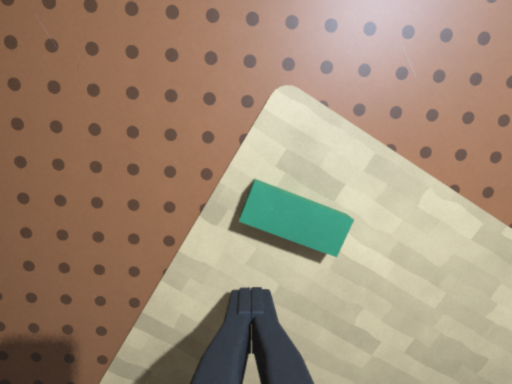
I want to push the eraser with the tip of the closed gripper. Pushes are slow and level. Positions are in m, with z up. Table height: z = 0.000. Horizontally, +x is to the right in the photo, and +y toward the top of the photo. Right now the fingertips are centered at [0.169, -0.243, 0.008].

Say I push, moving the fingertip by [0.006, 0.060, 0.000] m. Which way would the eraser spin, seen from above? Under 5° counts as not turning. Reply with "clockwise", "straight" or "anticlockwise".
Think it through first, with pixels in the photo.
The push goes from [250, 305] to [262, 201].
In the photo, it goes mostly up.
The center of mass is at [295, 217].
The push's line passes left of the center of mass.
Pushing up, left of the center of mass, turns it clockwise.
Answer: clockwise
